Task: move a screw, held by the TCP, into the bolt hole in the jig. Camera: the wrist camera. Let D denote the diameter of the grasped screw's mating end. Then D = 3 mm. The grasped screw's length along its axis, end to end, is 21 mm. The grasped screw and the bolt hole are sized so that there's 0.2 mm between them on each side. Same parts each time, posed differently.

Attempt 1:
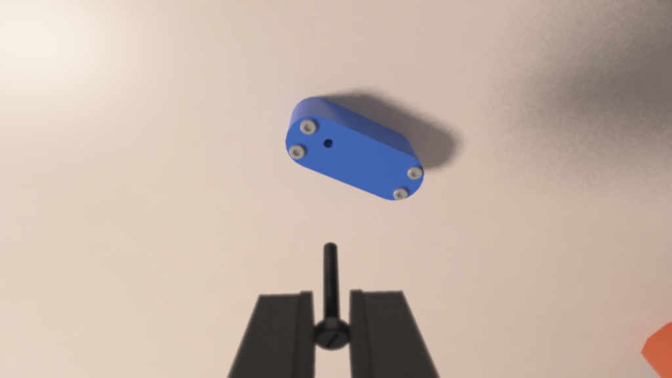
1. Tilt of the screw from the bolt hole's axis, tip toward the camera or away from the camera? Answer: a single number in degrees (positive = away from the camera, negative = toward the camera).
0.0
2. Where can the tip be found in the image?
(330, 247)
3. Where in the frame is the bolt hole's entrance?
(328, 143)
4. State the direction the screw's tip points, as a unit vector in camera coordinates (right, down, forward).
[-0.03, -0.53, 0.85]

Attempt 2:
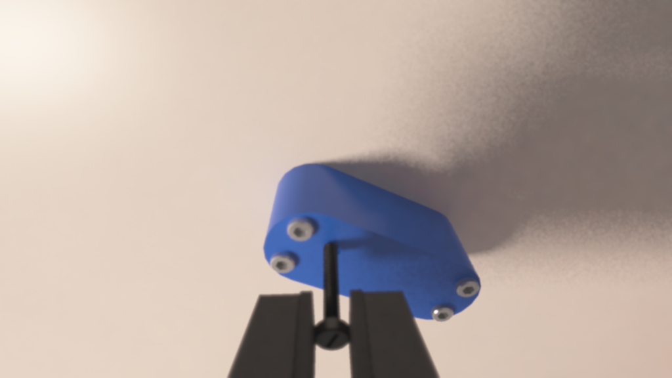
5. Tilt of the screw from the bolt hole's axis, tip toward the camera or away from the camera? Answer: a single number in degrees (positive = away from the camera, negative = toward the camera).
0.0
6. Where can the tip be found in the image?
(330, 247)
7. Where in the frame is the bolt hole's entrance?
(333, 250)
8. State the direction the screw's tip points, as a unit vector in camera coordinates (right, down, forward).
[-0.04, -0.53, 0.85]

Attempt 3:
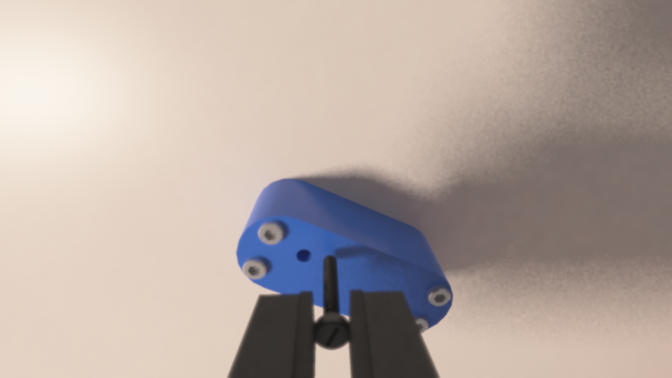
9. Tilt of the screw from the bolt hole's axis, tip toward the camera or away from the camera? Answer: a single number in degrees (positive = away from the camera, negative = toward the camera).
3.6
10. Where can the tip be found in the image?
(330, 260)
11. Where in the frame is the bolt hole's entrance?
(303, 255)
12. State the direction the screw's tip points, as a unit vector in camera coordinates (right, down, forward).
[-0.04, -0.34, 0.94]

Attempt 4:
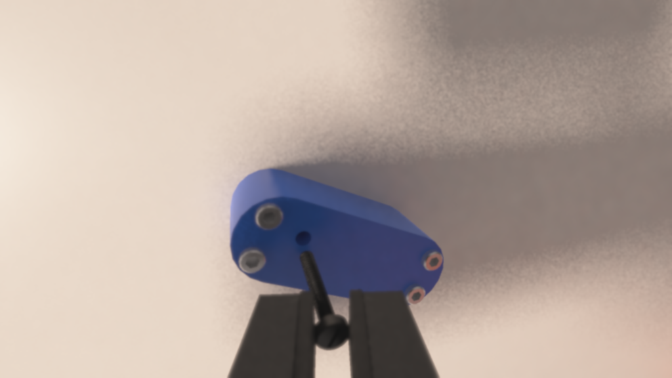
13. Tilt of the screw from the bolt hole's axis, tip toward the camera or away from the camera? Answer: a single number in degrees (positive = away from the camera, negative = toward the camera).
-5.7
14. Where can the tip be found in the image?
(306, 255)
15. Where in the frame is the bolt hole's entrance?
(303, 238)
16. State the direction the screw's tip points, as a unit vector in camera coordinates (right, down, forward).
[-0.28, -0.42, 0.86]
